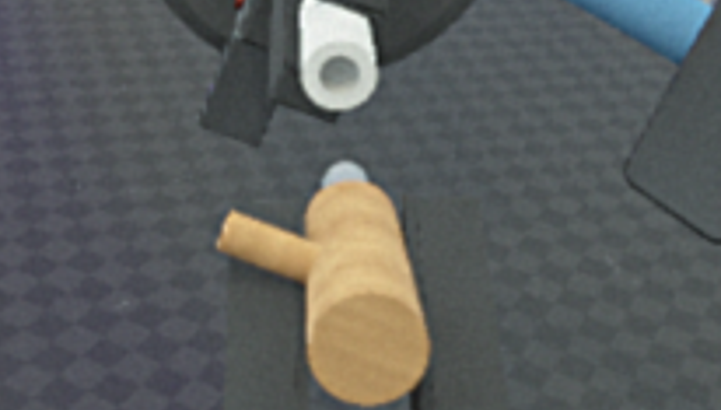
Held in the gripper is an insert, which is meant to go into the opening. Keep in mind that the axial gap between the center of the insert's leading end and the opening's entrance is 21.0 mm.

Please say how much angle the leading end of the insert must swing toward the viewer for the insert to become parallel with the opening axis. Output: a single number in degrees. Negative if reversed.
10
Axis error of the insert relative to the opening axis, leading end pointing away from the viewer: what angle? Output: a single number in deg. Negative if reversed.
10
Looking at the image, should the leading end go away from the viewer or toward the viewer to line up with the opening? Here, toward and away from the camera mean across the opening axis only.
toward
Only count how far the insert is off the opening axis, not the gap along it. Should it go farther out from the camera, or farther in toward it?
Farther in toward the camera, 3.3 mm.
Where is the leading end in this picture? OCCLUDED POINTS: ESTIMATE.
(345, 181)
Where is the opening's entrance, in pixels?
(339, 75)
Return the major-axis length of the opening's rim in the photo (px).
42
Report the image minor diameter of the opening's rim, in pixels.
39
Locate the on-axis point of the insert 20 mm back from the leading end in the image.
(354, 246)
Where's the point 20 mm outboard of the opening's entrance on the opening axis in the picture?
(346, 146)
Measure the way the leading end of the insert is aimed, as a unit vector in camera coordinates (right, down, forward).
[0.03, -0.26, 0.96]
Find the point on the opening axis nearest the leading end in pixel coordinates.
(347, 150)
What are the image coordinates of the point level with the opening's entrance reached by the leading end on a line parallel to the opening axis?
(338, 102)
